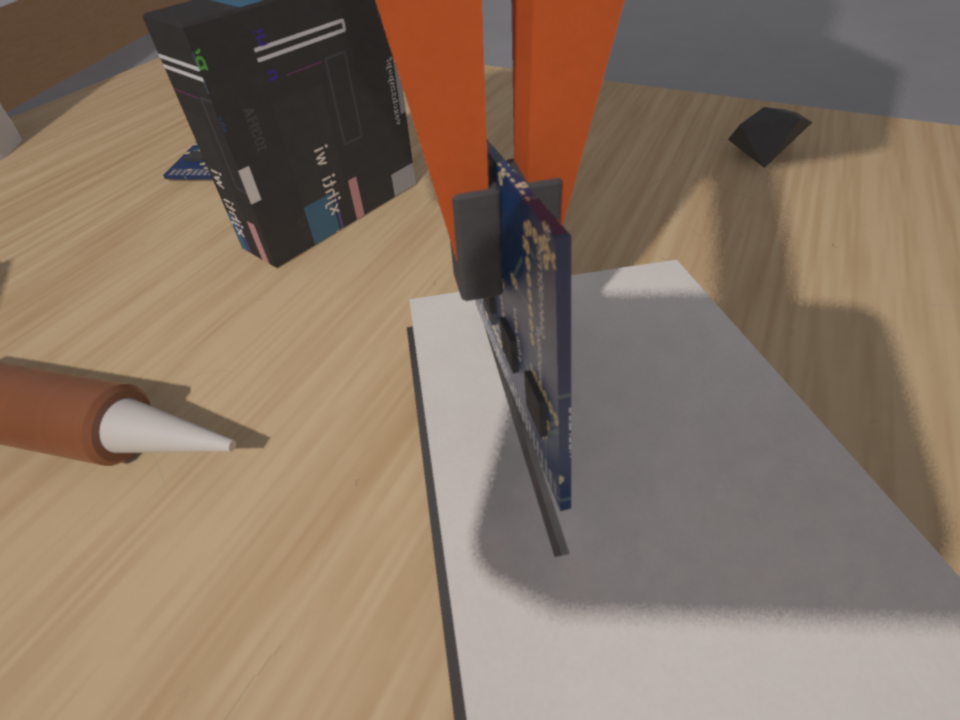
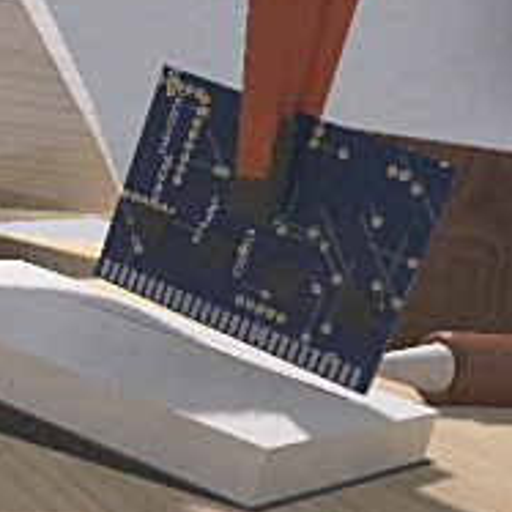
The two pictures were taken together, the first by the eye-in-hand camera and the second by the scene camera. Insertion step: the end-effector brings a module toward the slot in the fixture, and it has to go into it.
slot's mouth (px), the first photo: (515, 407)
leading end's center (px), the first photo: (512, 383)
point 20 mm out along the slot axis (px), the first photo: (513, 316)
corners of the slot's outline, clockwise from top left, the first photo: (481, 315), (491, 314), (569, 552), (553, 555)
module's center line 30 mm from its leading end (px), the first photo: (498, 221)
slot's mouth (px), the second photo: (205, 346)
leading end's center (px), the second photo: (223, 333)
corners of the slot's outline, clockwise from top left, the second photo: (76, 300), (82, 299), (349, 398), (344, 399)
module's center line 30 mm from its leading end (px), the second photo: (284, 169)
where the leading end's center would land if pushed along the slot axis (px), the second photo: (218, 351)
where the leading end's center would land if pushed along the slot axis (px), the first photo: (512, 397)

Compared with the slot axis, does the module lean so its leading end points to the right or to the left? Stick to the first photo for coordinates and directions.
right

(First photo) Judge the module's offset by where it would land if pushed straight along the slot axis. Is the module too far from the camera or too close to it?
Too far from the camera, by 2.7 mm.

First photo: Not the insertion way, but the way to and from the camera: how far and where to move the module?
2.7 mm closer to the camera

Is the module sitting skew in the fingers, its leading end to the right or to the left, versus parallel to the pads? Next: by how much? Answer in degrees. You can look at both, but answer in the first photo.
right, 1°

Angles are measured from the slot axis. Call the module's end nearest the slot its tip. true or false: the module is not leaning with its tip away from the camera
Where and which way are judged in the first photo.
true

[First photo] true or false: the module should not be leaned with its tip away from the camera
false

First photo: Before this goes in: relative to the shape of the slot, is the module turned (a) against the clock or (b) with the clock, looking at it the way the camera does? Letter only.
a

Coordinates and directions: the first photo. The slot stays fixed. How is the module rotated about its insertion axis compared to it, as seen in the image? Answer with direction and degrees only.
counterclockwise 2 degrees
